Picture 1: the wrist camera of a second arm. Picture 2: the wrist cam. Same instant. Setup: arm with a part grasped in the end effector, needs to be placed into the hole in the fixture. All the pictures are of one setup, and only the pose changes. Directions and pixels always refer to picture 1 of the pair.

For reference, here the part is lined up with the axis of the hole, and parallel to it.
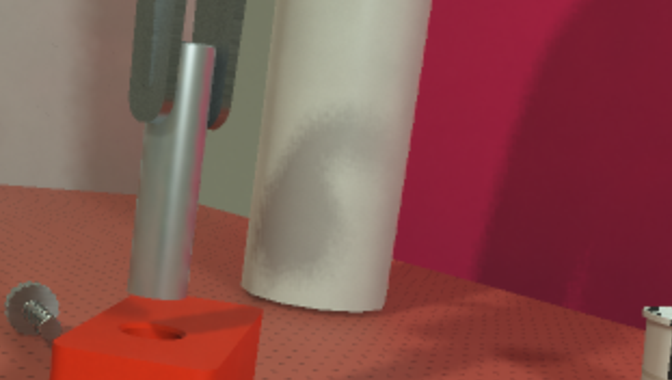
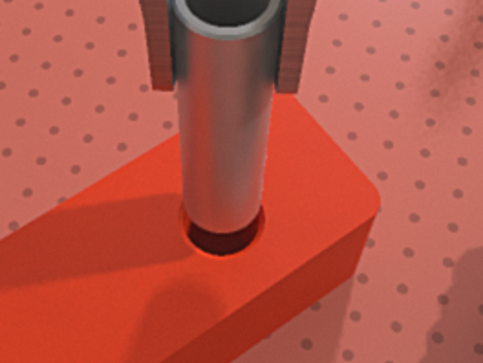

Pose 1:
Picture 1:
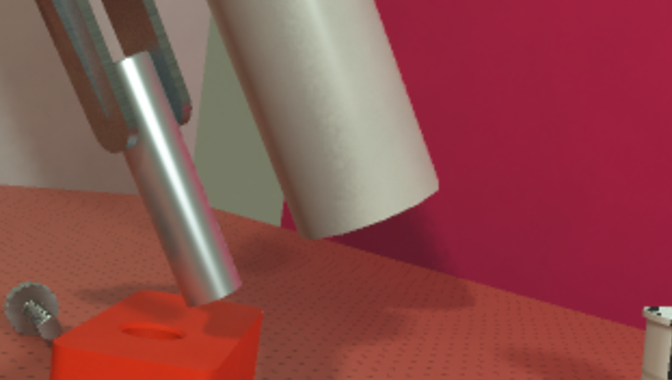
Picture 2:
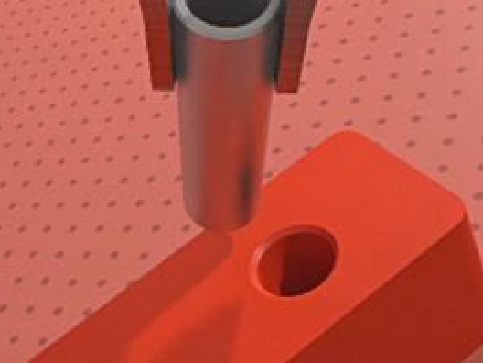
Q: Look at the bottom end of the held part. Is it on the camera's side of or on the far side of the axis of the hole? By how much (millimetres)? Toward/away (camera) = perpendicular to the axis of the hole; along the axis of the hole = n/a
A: far side, 0.6 mm
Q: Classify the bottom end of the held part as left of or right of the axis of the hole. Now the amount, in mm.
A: right, 13.7 mm
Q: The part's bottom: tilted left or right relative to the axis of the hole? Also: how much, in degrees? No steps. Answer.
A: right, 29°
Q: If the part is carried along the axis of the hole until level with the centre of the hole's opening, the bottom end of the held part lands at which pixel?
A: x=208, y=337

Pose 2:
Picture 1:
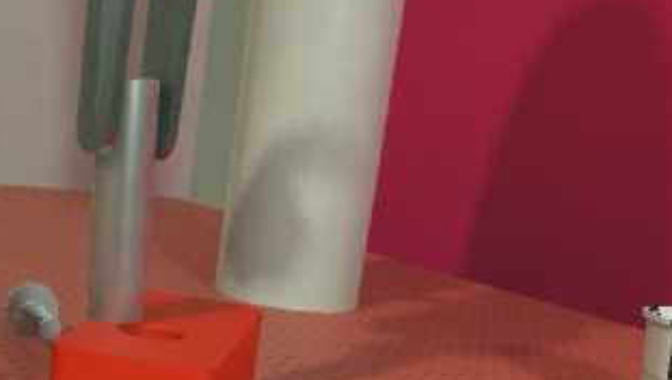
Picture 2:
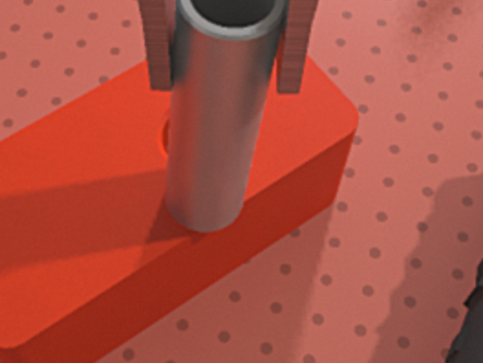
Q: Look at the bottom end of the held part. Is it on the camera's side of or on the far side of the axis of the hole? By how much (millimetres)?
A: far side, 9.6 mm
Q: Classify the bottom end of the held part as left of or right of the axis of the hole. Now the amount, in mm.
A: left, 9.5 mm
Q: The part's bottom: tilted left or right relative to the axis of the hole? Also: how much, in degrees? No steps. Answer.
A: right, 2°
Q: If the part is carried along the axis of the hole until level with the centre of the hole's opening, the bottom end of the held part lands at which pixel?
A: x=114, y=318

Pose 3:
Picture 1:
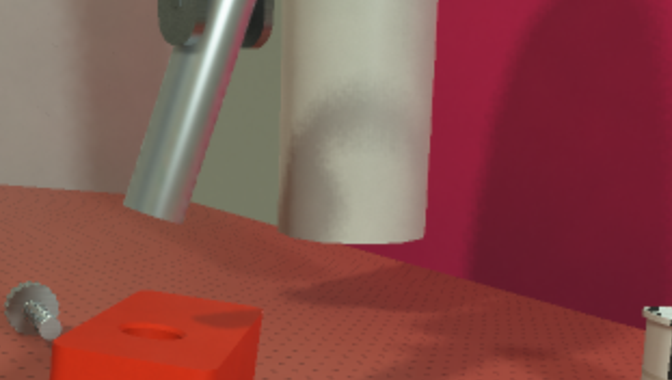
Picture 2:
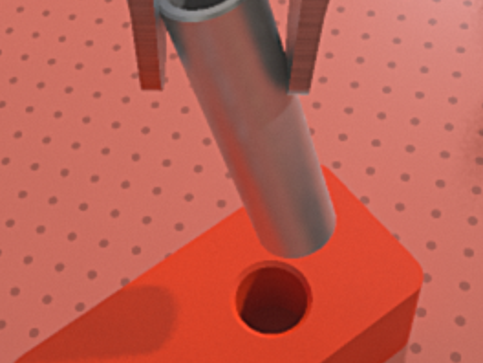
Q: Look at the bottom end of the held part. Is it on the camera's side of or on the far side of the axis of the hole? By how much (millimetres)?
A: camera's side, 5.1 mm
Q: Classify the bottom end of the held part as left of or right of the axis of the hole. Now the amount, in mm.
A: left, 3.0 mm
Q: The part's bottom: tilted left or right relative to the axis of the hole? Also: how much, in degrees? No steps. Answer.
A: left, 12°
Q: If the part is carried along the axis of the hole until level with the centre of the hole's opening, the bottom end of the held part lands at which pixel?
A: x=139, y=334
